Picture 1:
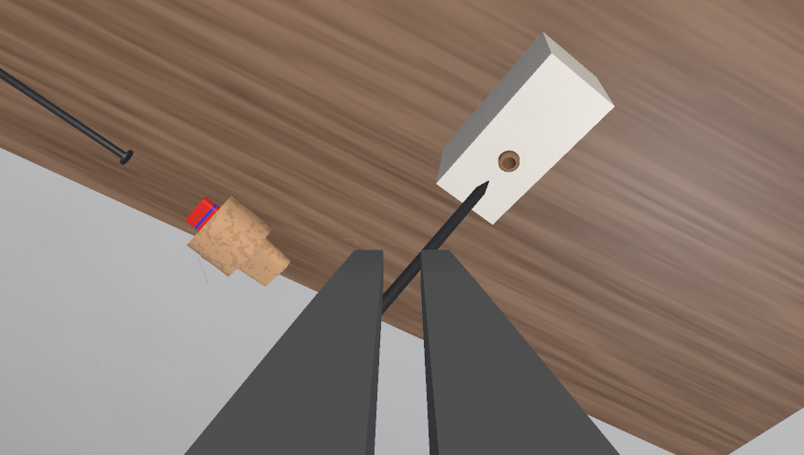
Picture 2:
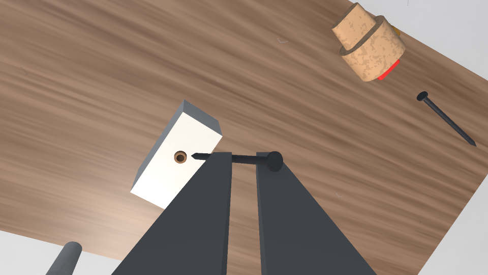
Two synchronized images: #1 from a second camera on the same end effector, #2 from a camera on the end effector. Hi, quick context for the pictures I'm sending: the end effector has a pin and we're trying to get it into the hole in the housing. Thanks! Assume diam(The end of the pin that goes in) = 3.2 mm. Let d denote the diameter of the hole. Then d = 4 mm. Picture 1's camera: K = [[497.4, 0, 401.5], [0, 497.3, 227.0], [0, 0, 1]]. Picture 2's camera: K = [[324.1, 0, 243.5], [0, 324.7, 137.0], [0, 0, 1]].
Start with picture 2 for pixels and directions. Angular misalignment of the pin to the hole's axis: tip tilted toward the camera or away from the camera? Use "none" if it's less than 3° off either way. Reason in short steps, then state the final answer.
Tip at (191, 155)
50 mm back along its center line: (253, 160)
If it were straight, that would be at (191, 208)
The difference has a component of 39.3 px toward the camera
At about 2.46 px/mm, that's 39.3 / 2.46 = 16.0 mm
Its tail end leans asin(16.0 / 50) = 19° that way, so its tip points away from the camera
=> Away

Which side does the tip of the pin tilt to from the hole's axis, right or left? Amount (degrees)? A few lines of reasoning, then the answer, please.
Tip at (191, 155)
50 mm back along its center line: (253, 160)
If it were straight, that would be at (191, 208)
The difference has a component of 60.2 px right
At about 2.71 px/mm, that's 60.2 / 2.71 = 22.2 mm
Its tail end leans asin(22.2 / 50) = 26° that way, so its tip points left
=> Left, 26°

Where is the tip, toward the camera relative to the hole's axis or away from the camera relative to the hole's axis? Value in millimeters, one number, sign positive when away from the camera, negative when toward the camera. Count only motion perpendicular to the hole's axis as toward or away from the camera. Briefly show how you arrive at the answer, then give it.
Picture 2: tip at (191, 155), hole at (180, 158)
Picture 1: tip at (488, 181), hole at (509, 163)
Let g be the gap along the axis, d the offset away from picture 2's camera, and s the offset to the right in picture 2
s ≈ 5.5 mm
In picture 2 it looks -1.5 mm out along the axis: 0.38 g + 0.92 d - 0.04 s = -1.5
In picture 1 it looks 4.9 mm out along the axis: 0.42 g - 0.88 d - 0.23 s = 4.9
Solving: g = 6.3 mm, d = -4.0 mm
=> -4.0
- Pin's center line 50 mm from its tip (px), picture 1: (388, 297)
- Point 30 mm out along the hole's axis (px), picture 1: (512, 212)
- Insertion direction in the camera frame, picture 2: [-0.15, -0.32, 0.93]
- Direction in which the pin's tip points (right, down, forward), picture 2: [-0.59, 0.01, 0.80]
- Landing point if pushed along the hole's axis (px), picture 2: (191, 151)
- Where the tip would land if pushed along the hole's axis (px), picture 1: (488, 172)

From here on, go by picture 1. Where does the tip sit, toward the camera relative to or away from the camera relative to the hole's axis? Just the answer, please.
Away

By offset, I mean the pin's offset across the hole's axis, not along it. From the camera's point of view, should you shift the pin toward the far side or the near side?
The near side
